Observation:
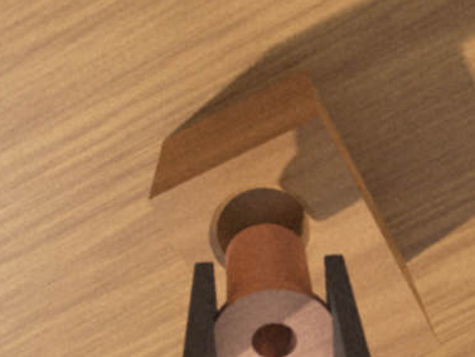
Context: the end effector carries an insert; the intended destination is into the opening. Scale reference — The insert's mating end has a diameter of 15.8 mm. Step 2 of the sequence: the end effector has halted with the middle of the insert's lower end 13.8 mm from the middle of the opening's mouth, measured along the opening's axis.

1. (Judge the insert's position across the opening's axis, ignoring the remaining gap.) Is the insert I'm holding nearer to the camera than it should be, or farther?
It's nearer than it should be.

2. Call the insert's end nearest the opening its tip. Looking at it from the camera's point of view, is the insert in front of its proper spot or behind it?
front

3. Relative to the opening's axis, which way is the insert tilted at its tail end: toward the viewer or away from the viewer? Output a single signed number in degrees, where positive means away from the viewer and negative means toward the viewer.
7.7

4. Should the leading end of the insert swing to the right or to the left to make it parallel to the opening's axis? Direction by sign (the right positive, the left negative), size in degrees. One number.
1.1

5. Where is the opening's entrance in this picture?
(263, 234)

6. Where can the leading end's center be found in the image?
(265, 258)

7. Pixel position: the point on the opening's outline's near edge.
(260, 190)

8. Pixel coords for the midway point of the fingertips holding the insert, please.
(271, 298)

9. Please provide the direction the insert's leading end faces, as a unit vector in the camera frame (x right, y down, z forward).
[-0.02, -0.38, 0.93]

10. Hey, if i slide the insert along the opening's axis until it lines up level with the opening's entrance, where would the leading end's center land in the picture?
(263, 225)

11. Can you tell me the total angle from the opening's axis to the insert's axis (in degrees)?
7.8
